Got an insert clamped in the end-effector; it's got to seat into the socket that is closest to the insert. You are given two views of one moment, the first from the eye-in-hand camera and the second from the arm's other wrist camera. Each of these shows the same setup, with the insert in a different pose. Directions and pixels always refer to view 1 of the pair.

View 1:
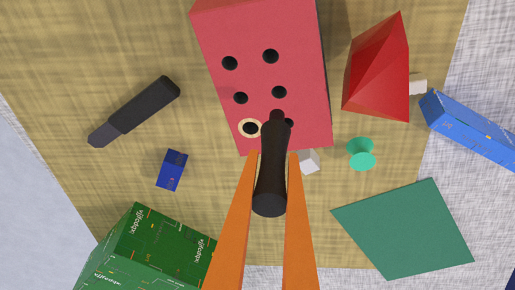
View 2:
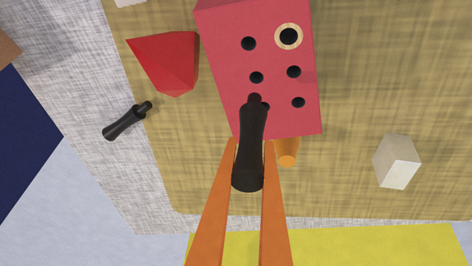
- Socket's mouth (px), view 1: (279, 92)
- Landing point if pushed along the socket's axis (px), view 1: (279, 92)
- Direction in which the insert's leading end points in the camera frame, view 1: [0.08, -0.66, 0.75]

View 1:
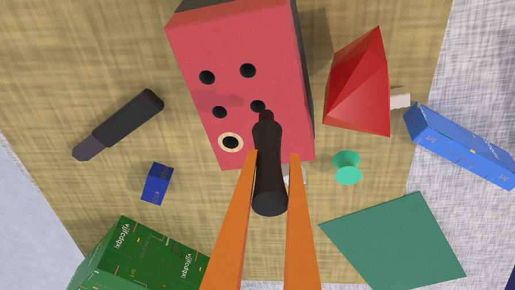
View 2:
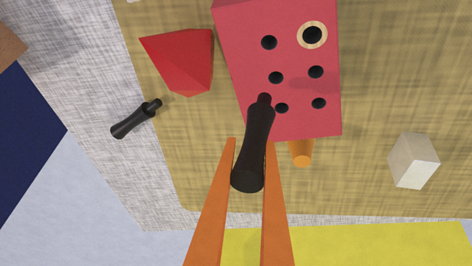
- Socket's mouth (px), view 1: (257, 106)
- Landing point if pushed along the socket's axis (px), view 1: (268, 100)
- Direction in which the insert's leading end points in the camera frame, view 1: [-0.03, -0.64, 0.76]
